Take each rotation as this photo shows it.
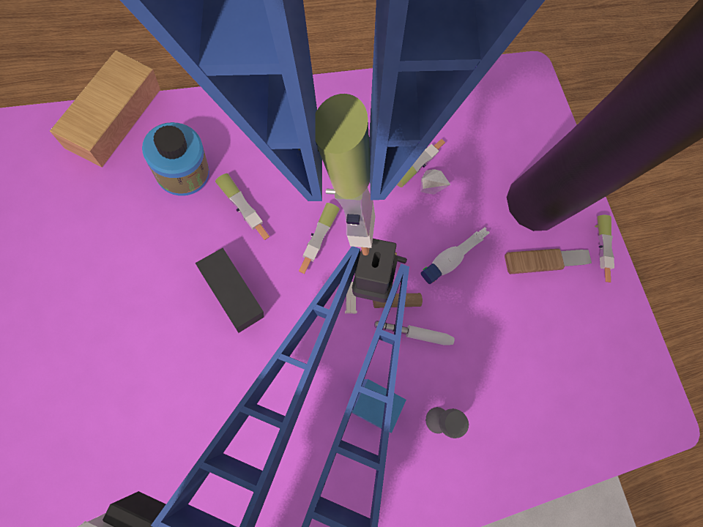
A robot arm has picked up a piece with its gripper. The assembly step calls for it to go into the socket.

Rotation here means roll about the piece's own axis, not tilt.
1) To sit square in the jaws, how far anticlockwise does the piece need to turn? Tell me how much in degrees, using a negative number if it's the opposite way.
8
